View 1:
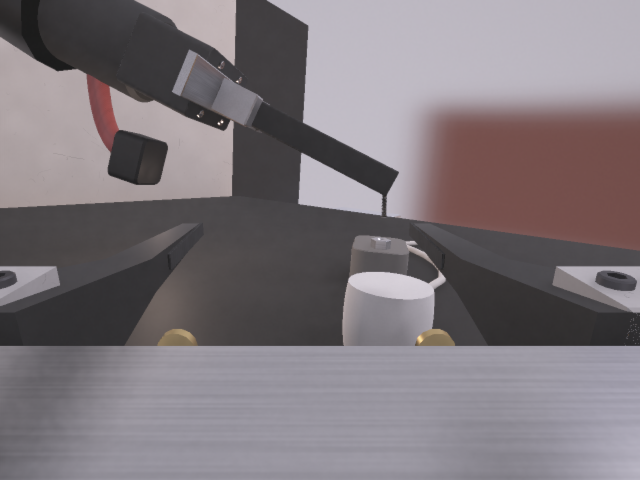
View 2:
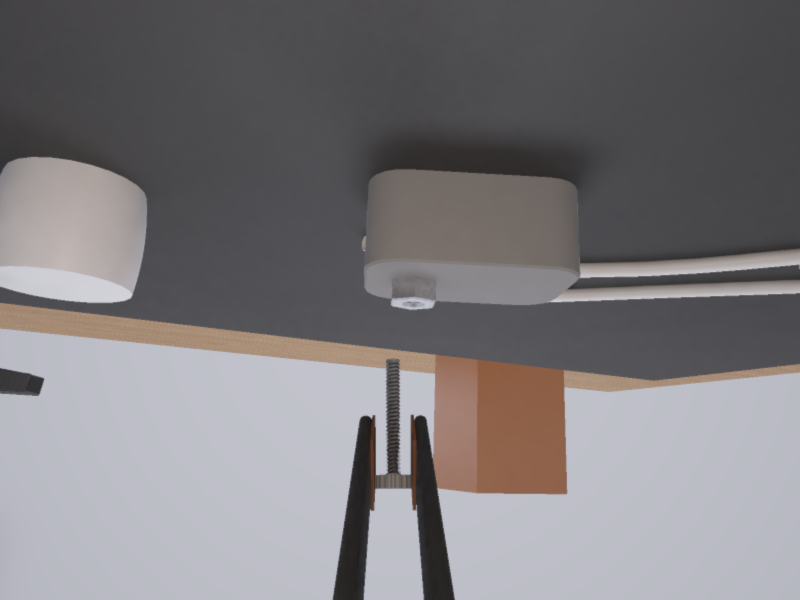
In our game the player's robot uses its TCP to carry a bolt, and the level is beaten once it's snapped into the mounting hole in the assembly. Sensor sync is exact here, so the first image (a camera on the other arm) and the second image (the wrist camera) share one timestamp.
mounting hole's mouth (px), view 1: (381, 239)
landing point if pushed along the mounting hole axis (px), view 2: (395, 303)
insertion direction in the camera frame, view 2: [0.04, -0.97, 0.25]
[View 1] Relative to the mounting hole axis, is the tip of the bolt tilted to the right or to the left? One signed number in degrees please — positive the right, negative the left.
+4
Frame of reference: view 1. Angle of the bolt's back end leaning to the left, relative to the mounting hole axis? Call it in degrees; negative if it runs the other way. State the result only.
+4
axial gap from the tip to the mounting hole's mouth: 15.4 mm
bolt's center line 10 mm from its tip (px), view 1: (384, 202)
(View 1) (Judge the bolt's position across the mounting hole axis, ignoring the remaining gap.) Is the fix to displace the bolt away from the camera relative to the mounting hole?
Yes
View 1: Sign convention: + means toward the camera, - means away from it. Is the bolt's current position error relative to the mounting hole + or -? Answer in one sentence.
The error is +.
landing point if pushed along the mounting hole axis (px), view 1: (381, 240)
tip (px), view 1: (383, 217)
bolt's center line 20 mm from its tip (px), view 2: (393, 436)
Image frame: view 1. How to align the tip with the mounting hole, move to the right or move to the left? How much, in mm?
0.4 mm left
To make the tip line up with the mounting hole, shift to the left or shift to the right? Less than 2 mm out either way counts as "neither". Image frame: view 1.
neither
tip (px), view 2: (392, 360)
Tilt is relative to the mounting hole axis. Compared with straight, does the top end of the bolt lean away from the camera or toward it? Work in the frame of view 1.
away
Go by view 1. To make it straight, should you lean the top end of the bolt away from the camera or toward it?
toward
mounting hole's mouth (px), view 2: (413, 304)
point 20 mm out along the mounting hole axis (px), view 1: (384, 210)
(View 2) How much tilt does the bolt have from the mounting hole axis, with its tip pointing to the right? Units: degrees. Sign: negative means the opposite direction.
-3
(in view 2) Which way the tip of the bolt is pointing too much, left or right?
It points too much to the left.
